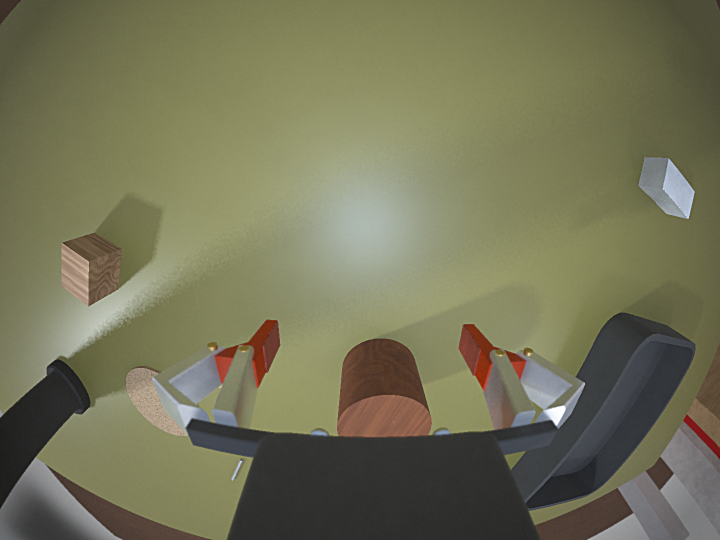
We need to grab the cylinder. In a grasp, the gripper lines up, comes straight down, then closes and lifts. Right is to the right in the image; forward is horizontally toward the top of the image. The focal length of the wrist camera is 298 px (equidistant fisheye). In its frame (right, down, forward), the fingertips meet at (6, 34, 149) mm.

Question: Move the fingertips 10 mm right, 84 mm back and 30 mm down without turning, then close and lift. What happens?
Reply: It's held firmly, and lifts cleanly.

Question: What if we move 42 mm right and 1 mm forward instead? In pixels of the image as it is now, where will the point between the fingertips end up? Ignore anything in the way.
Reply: (452, 332)

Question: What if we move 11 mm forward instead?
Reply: (371, 318)

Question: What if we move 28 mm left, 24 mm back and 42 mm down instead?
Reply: (327, 337)

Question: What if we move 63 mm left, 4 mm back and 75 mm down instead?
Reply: (285, 290)

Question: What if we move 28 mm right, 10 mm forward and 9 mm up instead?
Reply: (430, 327)

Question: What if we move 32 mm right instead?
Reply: (433, 335)

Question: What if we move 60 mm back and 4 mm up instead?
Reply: (369, 424)

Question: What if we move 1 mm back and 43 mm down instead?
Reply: (368, 305)
